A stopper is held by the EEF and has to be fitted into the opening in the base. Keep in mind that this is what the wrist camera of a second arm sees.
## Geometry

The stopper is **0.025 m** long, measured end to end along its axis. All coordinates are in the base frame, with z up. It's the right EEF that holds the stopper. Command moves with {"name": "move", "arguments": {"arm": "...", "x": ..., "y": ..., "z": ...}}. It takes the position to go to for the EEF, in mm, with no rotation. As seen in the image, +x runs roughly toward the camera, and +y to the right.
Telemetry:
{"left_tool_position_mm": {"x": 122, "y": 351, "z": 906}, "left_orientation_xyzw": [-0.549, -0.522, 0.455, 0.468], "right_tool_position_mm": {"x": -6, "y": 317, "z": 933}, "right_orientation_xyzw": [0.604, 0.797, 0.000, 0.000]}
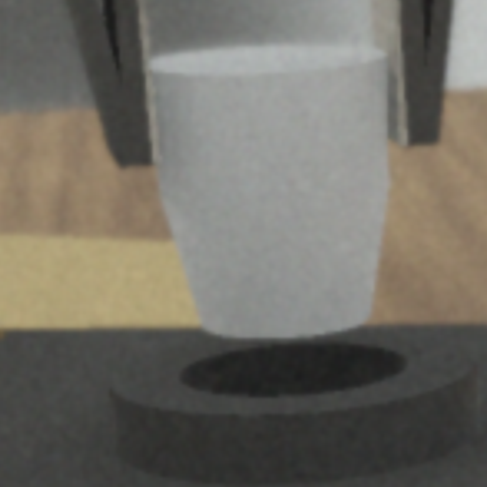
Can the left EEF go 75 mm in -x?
{"name": "move", "arguments": {"arm": "left", "x": 47, "y": 351, "z": 906}}
